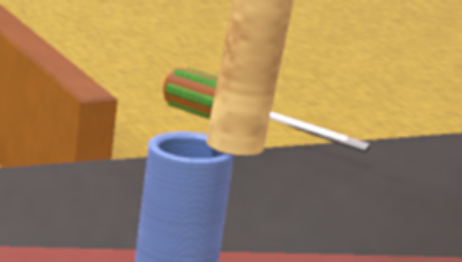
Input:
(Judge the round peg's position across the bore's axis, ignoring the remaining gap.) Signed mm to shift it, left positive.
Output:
12.3 mm
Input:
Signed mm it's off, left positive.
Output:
-12.3 mm
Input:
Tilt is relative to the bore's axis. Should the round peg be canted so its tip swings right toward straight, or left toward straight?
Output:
Right
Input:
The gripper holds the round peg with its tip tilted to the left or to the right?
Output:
The tip is tilted to the left.
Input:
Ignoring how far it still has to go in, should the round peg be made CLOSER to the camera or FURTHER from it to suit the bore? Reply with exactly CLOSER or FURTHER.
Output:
CLOSER
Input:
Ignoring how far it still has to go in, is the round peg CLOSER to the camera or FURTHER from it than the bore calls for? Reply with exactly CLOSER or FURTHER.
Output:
FURTHER
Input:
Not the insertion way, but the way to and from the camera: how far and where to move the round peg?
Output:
3.6 mm closer to the camera
